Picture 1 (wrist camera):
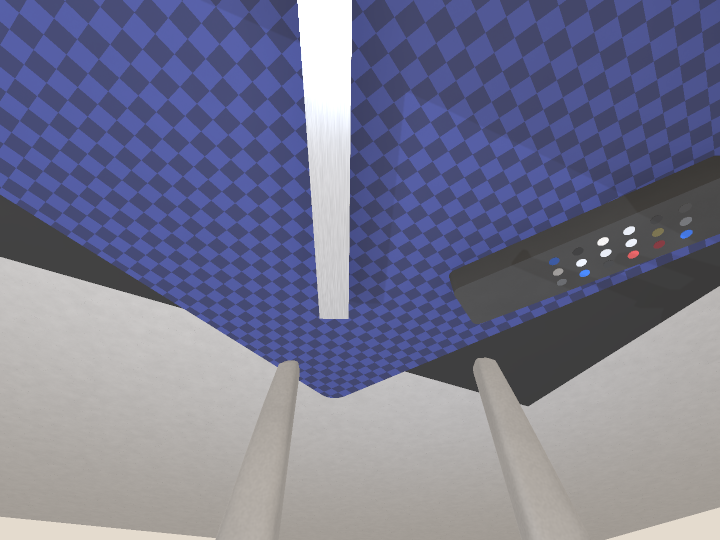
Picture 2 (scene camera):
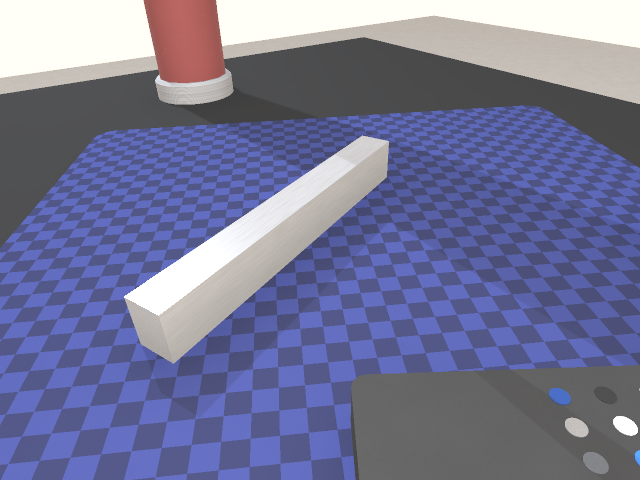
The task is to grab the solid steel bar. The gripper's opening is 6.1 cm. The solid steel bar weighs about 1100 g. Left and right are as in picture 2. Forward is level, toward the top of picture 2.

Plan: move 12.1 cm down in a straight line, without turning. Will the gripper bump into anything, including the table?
Yes.
